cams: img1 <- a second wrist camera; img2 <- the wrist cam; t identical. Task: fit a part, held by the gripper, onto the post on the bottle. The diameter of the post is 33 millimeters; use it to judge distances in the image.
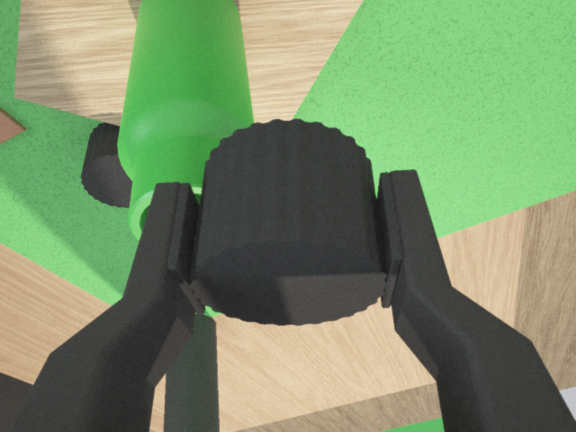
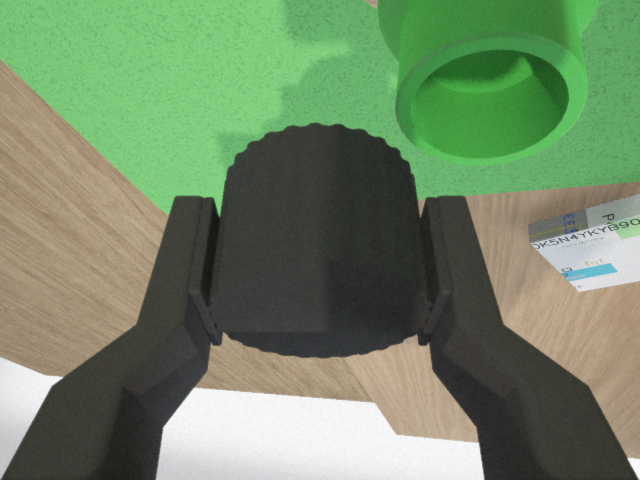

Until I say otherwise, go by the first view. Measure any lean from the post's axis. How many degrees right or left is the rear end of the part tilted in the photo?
7° left.
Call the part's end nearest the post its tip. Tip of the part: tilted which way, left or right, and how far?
7° to the right
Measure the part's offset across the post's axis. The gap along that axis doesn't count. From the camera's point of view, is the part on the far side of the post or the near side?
The near side
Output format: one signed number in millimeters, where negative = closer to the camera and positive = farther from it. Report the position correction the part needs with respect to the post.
24.1
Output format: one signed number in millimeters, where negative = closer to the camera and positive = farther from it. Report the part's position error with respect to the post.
-24.1
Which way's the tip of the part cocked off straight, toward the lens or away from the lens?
Toward
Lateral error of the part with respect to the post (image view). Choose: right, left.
Right
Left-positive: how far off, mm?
-26.6 mm
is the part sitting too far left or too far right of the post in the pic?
too far right
